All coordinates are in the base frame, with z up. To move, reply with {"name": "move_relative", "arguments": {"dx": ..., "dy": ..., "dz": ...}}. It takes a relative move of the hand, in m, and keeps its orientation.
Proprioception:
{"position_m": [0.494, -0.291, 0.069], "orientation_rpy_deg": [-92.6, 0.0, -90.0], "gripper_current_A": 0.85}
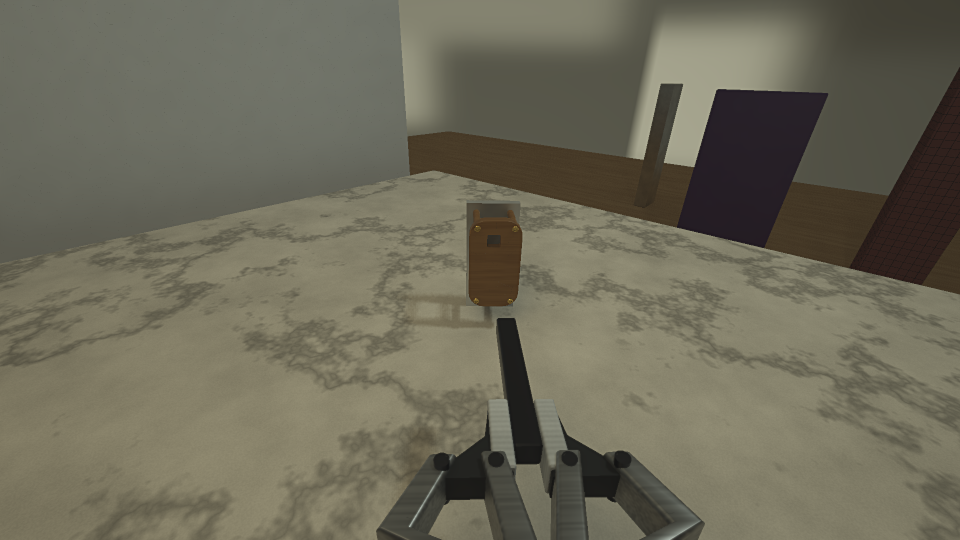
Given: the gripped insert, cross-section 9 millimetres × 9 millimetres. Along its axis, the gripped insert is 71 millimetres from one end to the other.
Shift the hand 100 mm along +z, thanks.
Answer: {"name": "move_relative", "arguments": {"dx": 0.000, "dy": 0.000, "dz": 0.100}}
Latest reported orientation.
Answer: [-92.6, 0.0, -90.0]
